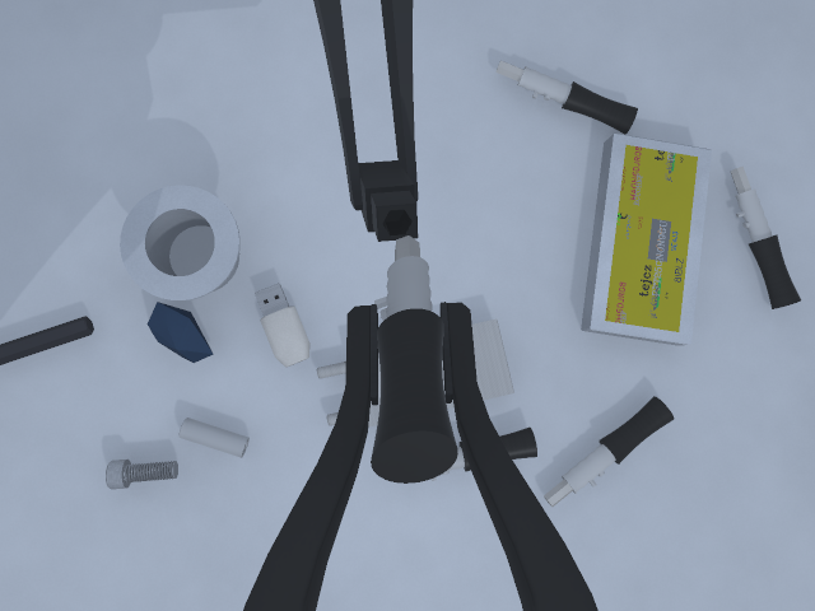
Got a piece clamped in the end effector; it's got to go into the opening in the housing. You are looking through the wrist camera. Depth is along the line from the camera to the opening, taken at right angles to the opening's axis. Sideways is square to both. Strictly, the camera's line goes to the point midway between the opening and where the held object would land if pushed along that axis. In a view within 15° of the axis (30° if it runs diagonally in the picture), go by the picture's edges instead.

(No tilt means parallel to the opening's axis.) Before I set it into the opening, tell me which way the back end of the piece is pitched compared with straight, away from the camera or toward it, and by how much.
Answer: Away from the camera by 5°

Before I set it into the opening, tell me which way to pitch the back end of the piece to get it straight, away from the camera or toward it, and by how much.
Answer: Toward the camera by 5°

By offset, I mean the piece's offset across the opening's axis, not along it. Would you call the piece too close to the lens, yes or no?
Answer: No

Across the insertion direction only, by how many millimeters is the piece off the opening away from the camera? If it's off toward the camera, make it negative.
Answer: +4 mm

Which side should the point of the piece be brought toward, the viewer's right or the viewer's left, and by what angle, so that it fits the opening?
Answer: The viewer's left, 11°

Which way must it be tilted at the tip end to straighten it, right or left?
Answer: left

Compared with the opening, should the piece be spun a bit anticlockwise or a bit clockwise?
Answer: clockwise

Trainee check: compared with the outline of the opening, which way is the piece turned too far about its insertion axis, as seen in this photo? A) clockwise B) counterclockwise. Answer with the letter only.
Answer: B
